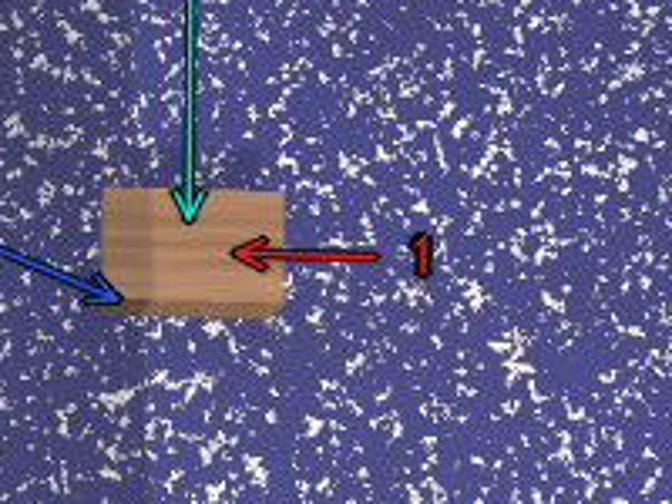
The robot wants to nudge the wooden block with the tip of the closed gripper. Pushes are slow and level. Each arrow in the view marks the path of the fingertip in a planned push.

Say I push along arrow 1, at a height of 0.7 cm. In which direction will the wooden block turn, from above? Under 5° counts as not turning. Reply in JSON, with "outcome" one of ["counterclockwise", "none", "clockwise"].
{"outcome": "none"}

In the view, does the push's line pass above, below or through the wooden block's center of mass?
Through it

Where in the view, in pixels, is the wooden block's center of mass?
(188, 254)

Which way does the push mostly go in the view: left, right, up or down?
left

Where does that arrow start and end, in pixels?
From (375, 257) to (236, 253)
